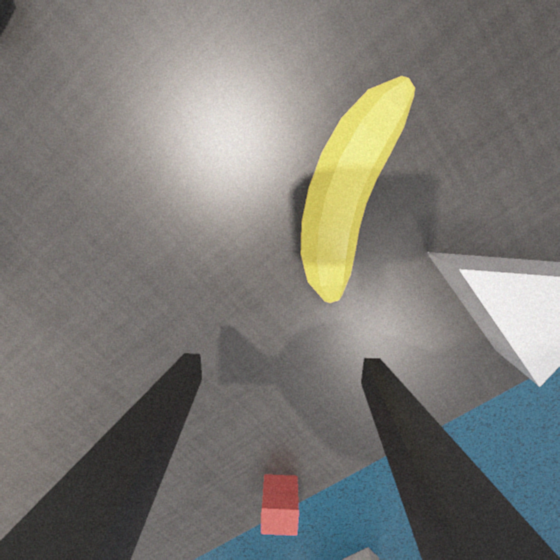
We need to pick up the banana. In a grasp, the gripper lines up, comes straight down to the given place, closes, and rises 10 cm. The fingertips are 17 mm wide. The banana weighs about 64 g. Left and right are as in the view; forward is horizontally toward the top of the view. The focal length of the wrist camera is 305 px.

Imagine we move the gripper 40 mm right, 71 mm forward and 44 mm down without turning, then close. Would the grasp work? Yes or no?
Yes
